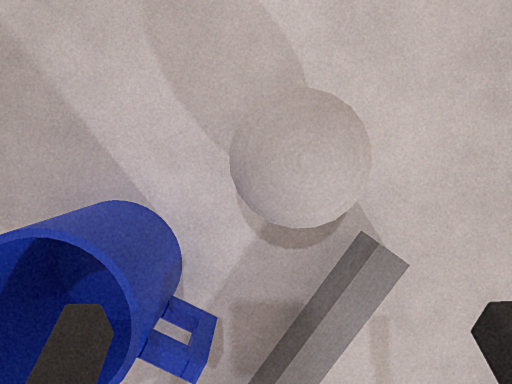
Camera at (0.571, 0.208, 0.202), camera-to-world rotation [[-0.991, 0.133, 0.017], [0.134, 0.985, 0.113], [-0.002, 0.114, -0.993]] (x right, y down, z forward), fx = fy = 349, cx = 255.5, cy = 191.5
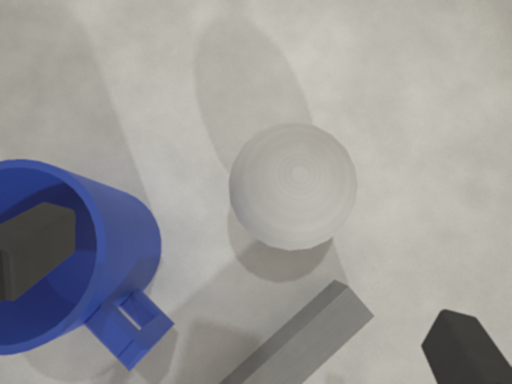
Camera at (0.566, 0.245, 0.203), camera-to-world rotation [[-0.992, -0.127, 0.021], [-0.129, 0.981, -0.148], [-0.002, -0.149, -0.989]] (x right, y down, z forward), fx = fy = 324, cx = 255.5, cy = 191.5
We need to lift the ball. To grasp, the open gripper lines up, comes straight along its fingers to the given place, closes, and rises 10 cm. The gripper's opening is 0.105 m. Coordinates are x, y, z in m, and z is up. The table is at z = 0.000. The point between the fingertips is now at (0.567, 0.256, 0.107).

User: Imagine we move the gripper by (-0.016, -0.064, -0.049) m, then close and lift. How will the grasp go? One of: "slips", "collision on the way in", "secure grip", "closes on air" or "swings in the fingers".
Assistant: slips
